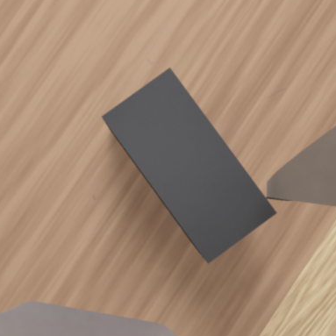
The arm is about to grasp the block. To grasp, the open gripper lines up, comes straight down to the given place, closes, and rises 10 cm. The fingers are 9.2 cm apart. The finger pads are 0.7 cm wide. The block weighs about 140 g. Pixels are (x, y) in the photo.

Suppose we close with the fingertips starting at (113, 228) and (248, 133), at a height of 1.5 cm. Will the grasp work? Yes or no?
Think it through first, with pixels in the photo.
Way in: clear.
The fingers overlap it by 2.8 cm from their tips.
Width at the pads: 4.0 cm
Once gripped, the pads press on it head-on.
Weight: about 140 g
Center of mass: (183, 166), 0.6 cm horizontally from the middle of where it's gripped
The pads can hold that.
Answer: Yes
